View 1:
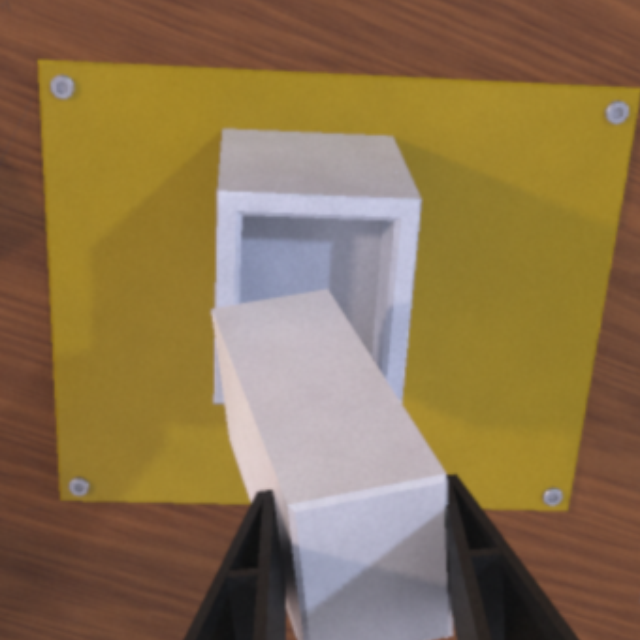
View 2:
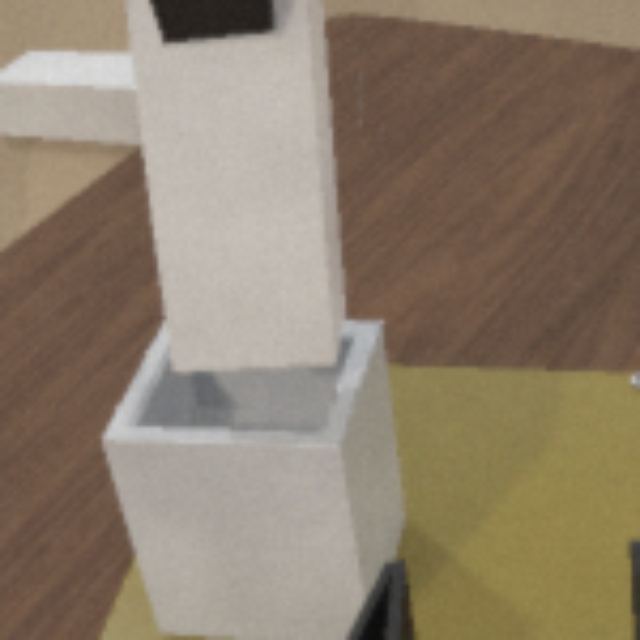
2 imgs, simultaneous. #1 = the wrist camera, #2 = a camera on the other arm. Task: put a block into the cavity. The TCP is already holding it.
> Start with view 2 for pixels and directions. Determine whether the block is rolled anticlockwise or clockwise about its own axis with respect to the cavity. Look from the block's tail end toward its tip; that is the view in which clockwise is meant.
anticlockwise
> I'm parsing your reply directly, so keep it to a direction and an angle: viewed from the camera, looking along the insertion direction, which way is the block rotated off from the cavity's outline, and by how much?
counterclockwise 8°
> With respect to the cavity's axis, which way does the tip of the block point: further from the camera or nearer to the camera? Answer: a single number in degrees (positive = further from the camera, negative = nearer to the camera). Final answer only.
-9
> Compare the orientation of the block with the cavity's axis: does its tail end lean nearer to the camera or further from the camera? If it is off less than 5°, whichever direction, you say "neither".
further
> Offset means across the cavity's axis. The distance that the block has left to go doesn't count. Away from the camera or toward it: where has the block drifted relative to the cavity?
Toward it
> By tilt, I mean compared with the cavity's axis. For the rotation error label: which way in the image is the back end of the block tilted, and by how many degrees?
Right, 4°
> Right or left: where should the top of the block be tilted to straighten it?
left
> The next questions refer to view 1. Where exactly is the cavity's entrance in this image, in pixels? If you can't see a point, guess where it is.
[313, 305]
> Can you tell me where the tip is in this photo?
[277, 364]
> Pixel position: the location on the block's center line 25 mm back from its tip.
[303, 421]
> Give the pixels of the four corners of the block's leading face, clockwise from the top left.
[215, 310], [323, 292], [334, 415], [232, 433]
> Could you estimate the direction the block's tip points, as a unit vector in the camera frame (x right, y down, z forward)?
[-0.22, -0.46, 0.86]
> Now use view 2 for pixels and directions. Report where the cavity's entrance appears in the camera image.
[245, 376]
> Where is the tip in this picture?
[262, 343]
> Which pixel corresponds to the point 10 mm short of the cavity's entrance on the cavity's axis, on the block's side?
[237, 334]
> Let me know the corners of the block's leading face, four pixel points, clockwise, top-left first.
[199, 323], [341, 317], [331, 366], [179, 372]
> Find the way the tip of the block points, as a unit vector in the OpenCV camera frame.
[0.03, 0.85, 0.52]
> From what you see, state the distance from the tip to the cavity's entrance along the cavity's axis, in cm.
1.32
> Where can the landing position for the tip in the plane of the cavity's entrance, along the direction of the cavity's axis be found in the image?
[273, 401]
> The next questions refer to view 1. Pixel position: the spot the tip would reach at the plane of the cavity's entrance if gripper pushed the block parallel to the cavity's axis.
[275, 338]
